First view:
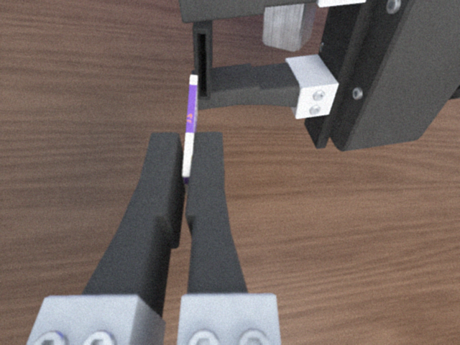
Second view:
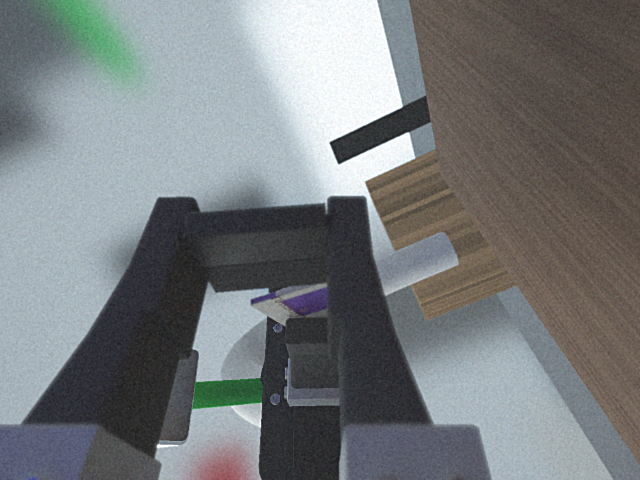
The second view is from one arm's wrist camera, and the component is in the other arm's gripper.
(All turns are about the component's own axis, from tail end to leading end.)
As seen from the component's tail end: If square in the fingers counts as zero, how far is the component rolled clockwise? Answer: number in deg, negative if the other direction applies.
8
